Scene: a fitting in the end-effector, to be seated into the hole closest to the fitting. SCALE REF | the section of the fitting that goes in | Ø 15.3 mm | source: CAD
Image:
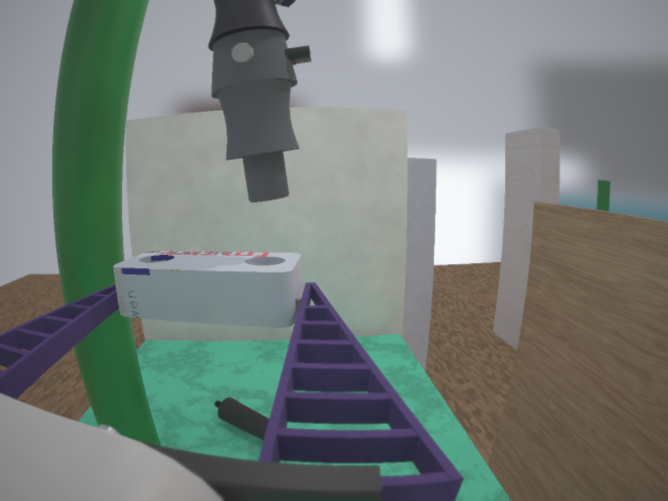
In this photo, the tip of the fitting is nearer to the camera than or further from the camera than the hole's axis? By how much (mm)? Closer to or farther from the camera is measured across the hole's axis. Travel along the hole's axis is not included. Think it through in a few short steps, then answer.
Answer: Tip at (269, 198), hole at (265, 260)
Gap along the axis ≈ 23.2 mm
Pushed straight in, it lands at (270, 259)
Its miss has a component of 0.9 px further from the camera
Scale that way ≈ 0.58 px/mm
Offset = 0.9 / 0.58 = 1.6 mm
Answer: Further, 1.6 mm
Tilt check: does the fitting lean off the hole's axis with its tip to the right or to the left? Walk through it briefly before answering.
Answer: Tip at (269, 198)
50 mm back along its center line: (251, 67)
If it were straight, that would be at (270, 68)
The difference has a component of 19.1 px to the left
At about 2.68 px/mm, that's 19.1 / 2.68 = 7.1 mm
Its tail end leans asin(7.1 / 50) = 8° that way, so its tip points to the right
Answer: Right
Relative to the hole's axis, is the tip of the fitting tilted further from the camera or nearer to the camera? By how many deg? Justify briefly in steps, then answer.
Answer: If it were straight, the fitting would be seen about 87° from end-on
It's seen about 85° from end-on
Its tail end leans 87 - 85 = 2° nearer to the camera, so its tip points further from the camera
Answer: Further, 2°
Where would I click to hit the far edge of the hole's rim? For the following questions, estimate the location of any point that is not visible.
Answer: (265, 256)
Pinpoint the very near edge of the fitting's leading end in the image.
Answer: (269, 200)
